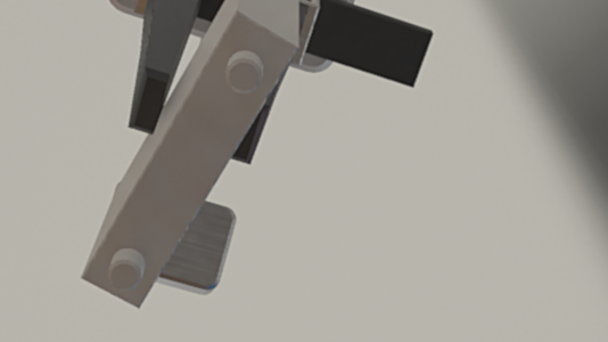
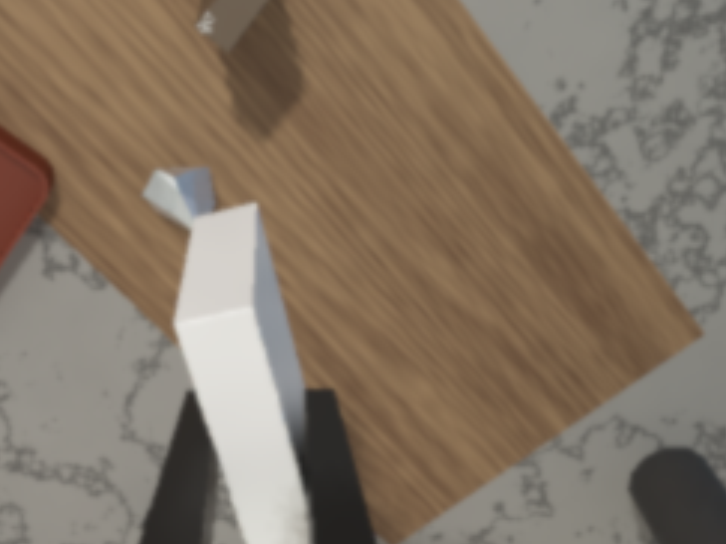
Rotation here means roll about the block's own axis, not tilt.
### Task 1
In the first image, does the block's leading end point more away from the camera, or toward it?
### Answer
Toward
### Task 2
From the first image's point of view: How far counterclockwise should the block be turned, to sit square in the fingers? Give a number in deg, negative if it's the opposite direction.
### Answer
13
